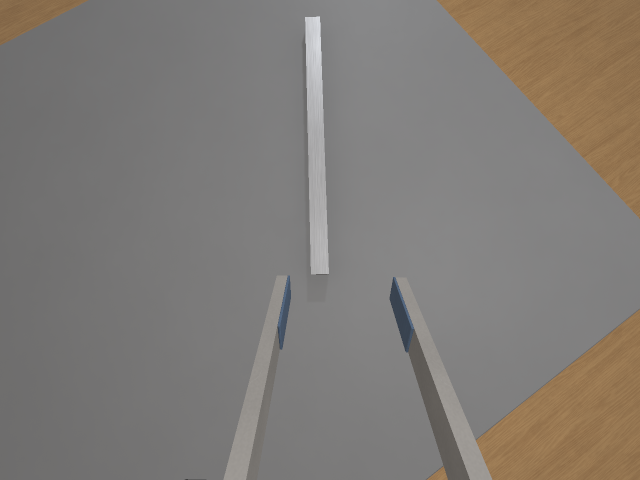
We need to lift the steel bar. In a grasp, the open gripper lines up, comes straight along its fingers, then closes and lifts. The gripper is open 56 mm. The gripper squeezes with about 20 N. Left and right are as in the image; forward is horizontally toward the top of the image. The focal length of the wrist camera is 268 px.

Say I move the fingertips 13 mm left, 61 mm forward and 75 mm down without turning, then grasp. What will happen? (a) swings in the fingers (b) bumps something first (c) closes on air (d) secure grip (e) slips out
c
